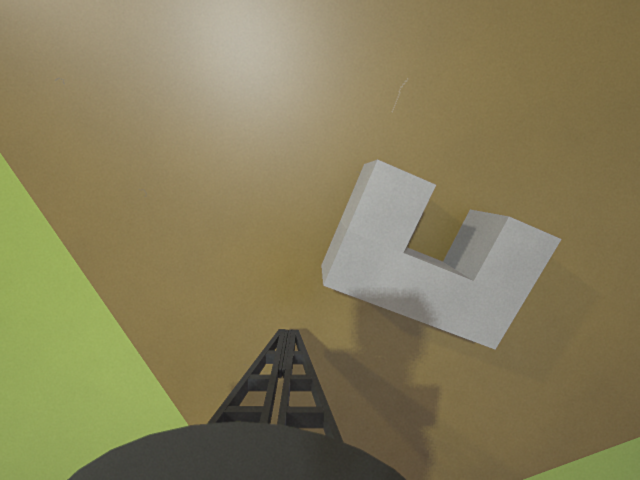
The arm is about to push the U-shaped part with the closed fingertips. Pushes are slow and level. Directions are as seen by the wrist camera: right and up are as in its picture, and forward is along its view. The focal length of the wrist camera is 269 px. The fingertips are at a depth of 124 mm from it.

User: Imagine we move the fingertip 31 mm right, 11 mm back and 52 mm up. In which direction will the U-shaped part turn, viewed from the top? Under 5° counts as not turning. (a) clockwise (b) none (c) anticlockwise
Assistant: a
